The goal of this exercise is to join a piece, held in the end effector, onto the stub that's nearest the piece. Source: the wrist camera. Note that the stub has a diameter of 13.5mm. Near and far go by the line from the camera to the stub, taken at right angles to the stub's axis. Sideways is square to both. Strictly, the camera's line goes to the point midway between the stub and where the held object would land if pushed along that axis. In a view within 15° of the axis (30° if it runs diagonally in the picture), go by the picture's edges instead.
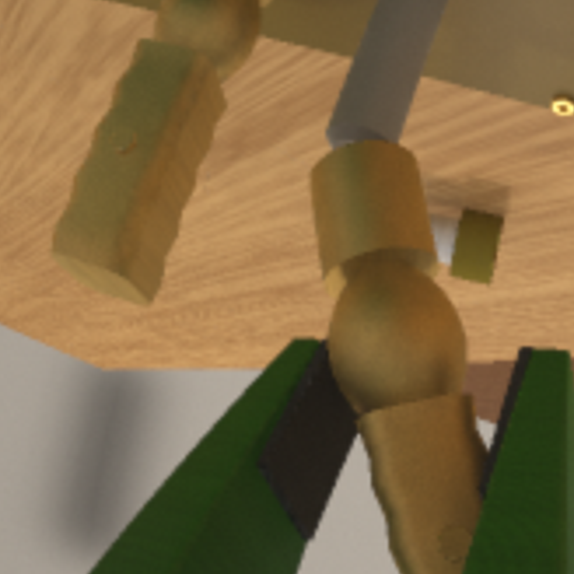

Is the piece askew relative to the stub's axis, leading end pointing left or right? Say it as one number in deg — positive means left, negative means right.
+23

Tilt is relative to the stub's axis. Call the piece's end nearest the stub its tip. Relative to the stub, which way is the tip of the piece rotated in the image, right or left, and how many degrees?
Left, 23 degrees

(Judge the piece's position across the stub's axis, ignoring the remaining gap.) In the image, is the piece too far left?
No

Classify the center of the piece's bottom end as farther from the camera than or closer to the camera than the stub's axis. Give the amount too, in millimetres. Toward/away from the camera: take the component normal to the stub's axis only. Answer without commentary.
Closer, 5.1 mm

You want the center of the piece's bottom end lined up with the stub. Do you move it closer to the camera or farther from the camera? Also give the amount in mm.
Farther, 5.1 mm
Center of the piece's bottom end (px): (363, 173)
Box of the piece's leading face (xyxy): [308, 139, 417, 203]
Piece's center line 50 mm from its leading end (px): (427, 466)
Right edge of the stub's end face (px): (381, 162)
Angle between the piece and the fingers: 39°
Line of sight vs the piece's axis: 57°
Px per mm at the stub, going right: 5.5
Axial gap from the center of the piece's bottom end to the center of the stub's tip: 5.4 mm
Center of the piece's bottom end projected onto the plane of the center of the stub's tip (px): (372, 145)
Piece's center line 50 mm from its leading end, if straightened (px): (288, 471)
